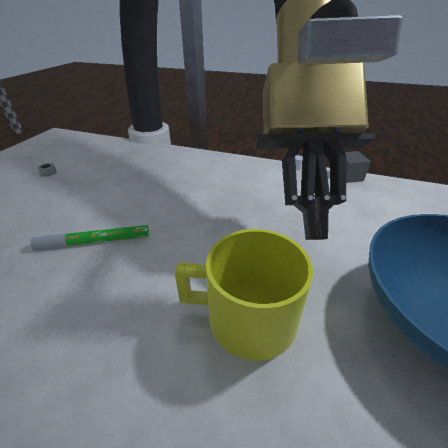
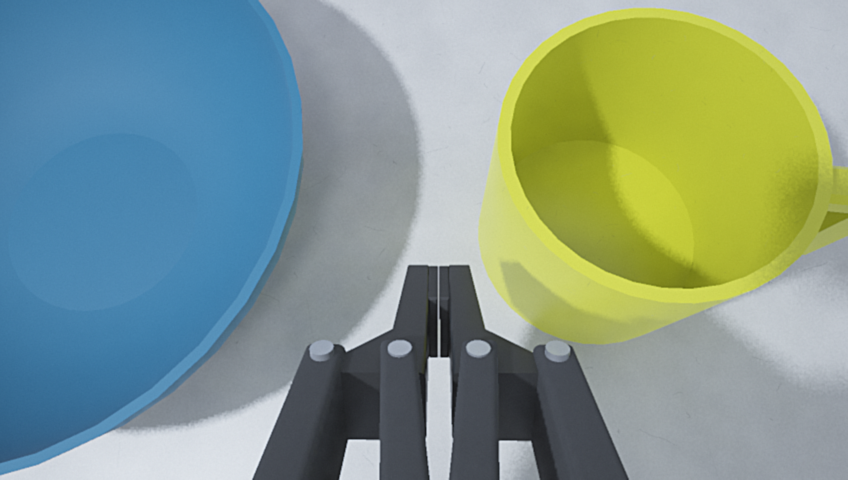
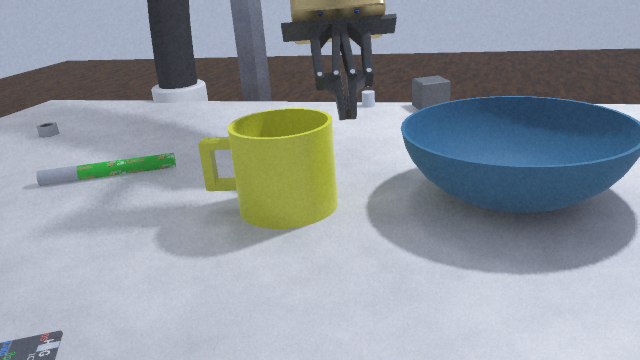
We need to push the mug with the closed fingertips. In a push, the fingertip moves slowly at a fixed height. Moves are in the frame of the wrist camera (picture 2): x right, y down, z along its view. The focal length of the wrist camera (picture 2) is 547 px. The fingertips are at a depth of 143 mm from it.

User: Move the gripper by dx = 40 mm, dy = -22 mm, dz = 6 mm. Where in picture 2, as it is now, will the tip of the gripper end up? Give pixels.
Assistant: (583, 210)

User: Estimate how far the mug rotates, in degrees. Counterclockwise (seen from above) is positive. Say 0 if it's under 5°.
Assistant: 0

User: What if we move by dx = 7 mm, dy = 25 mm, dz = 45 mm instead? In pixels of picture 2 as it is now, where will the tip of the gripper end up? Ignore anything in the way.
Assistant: (456, 353)

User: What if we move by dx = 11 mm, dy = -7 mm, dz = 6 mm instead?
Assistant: (478, 264)

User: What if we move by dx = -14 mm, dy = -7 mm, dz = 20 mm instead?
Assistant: (389, 264)

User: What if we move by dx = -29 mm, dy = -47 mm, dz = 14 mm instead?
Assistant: (335, 127)

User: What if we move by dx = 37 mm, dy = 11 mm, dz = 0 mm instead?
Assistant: (578, 337)

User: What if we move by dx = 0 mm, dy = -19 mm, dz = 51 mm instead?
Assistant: (434, 226)
